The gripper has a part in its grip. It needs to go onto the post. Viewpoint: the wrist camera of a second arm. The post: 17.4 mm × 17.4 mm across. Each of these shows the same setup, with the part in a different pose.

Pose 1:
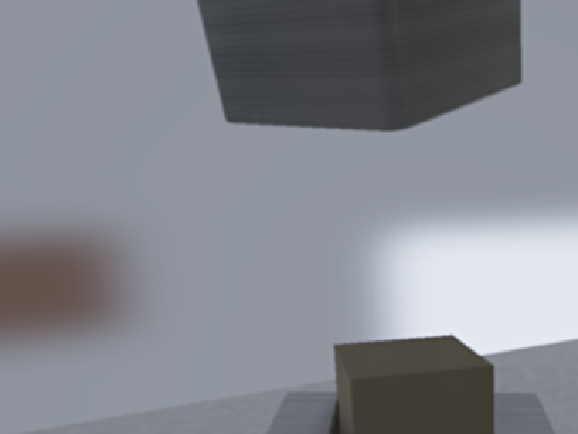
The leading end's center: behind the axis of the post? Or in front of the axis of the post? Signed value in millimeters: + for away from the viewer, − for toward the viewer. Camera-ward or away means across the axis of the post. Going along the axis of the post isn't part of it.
-2

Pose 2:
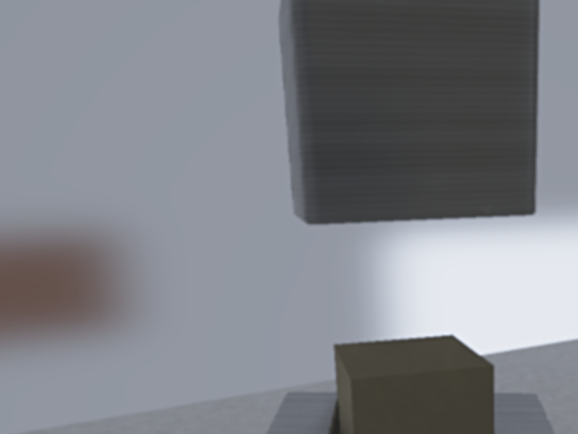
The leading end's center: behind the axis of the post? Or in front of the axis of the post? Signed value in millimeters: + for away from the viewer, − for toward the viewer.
0

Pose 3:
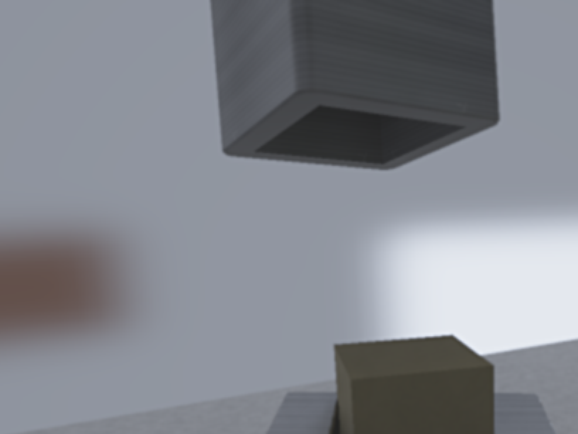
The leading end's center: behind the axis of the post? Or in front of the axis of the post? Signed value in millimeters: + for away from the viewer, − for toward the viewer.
1

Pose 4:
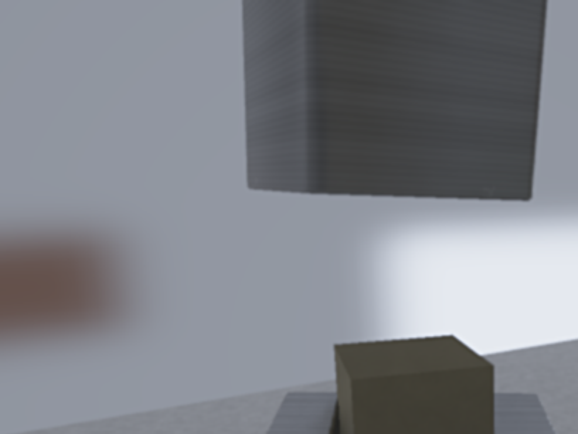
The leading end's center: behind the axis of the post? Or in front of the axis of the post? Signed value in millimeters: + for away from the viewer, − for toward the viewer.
-5

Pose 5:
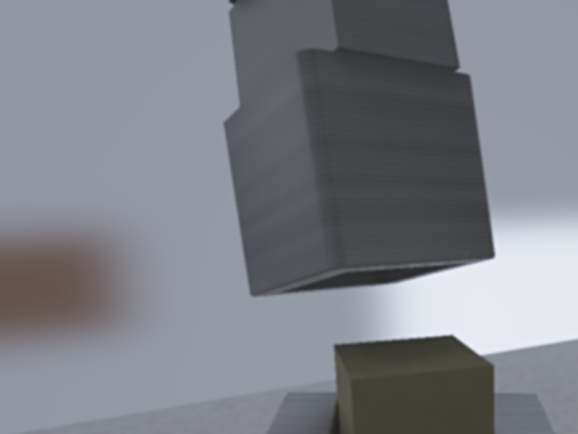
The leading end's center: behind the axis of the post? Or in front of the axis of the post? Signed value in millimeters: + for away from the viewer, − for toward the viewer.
7

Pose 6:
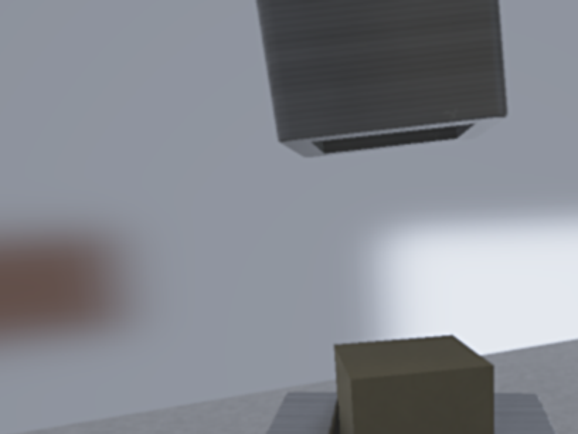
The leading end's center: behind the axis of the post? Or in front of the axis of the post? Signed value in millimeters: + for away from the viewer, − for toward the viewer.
5

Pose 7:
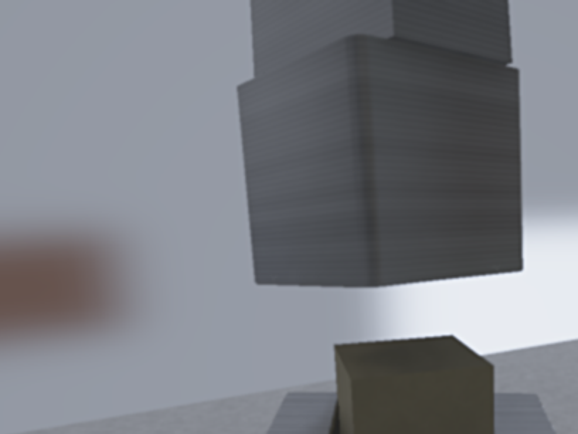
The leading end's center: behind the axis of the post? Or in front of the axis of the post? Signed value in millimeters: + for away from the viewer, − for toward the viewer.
1

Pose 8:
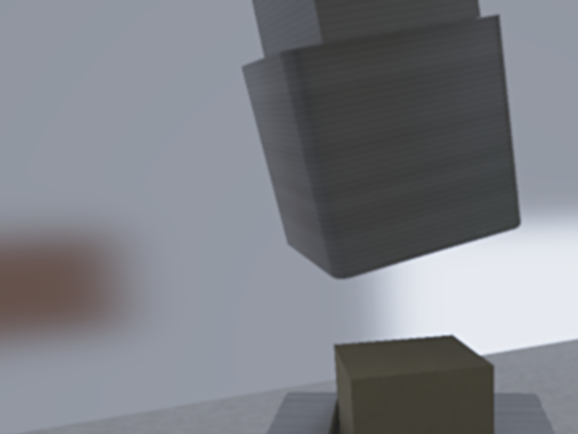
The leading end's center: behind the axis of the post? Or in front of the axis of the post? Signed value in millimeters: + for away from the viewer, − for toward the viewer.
8
